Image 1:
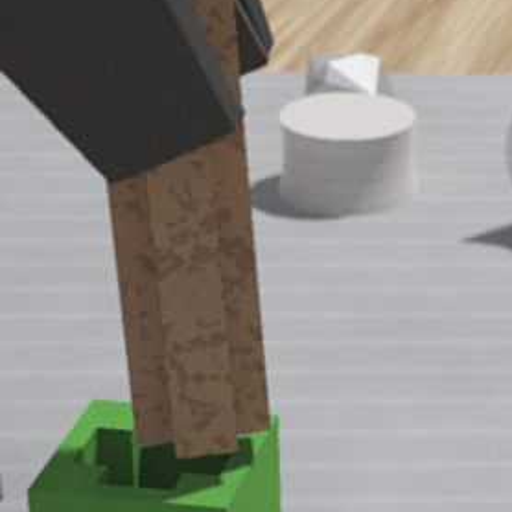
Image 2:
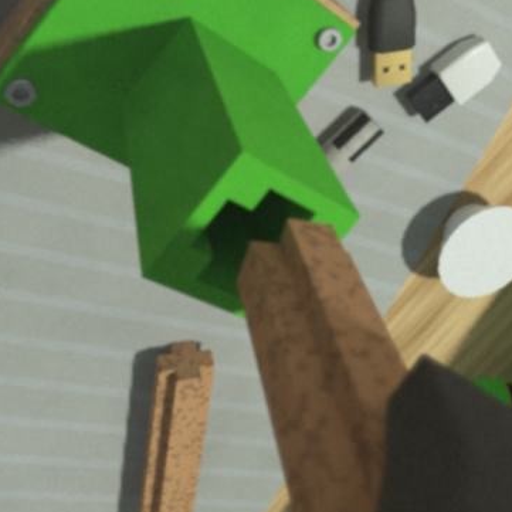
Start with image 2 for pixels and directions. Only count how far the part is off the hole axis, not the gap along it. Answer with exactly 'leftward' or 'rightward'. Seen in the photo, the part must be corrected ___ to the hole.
leftward
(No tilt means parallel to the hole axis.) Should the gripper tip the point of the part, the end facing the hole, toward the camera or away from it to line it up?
Toward the camera
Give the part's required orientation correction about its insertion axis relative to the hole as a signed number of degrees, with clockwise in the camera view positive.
21°
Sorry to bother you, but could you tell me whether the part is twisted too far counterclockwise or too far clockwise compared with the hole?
Counterclockwise
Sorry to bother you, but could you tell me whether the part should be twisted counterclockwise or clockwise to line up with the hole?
Clockwise
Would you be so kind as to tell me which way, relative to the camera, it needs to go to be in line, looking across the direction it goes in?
Toward the camera
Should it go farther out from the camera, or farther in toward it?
Farther in toward the camera, 4 mm.
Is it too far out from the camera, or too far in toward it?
Too far out from the camera, 4 mm.
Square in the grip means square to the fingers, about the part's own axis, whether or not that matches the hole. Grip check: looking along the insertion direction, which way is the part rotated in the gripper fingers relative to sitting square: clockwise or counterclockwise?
Counterclockwise
